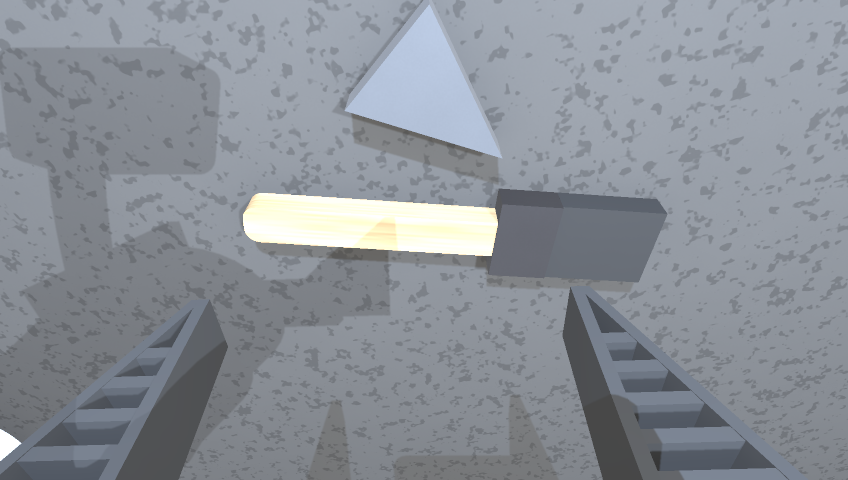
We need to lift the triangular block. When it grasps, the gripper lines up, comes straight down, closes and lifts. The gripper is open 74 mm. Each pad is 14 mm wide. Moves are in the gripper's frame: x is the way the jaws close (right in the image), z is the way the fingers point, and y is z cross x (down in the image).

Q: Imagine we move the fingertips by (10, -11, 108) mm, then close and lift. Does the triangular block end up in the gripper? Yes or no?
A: Yes

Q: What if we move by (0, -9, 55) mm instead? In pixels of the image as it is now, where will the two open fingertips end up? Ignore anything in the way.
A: (271, 165) and (526, 155)

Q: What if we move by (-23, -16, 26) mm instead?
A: (139, 200) and (451, 187)

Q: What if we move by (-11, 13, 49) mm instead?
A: (246, 238) and (489, 229)
